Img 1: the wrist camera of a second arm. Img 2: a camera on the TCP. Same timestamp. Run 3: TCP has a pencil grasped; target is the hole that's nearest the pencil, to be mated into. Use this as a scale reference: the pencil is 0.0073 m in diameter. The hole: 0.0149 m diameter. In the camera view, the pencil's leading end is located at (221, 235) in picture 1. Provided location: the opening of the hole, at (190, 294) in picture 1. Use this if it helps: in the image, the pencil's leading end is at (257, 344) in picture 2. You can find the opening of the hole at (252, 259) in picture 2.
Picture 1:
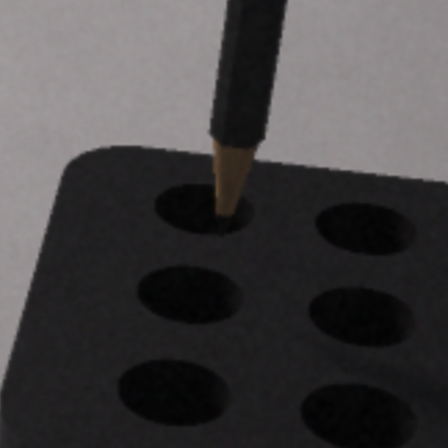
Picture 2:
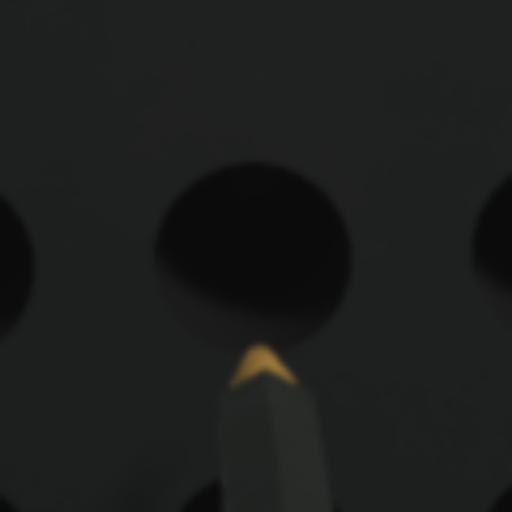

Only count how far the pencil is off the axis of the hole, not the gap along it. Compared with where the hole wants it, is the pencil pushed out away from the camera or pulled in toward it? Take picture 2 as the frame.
Pushed out
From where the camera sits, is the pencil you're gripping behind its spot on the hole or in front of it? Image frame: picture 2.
Behind
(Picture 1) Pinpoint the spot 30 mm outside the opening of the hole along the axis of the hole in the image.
(217, 99)
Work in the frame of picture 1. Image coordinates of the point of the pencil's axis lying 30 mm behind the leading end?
(252, 30)
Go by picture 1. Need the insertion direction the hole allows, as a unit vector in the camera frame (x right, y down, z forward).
[-0.02, 0.76, 0.65]
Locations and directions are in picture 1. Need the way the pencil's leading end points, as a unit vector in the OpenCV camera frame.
[-0.02, 0.76, 0.65]
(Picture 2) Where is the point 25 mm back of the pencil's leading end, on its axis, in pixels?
(273, 475)
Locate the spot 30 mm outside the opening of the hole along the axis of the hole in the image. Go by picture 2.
(270, 400)
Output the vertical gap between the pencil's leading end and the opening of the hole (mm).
10.0 mm
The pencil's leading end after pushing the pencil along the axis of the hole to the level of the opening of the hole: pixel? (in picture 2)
(251, 299)
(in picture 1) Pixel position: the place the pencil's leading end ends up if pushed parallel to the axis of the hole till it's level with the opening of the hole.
(212, 297)
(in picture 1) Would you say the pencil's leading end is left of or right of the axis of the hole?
right
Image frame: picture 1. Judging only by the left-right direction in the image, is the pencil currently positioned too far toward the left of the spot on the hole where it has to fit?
No
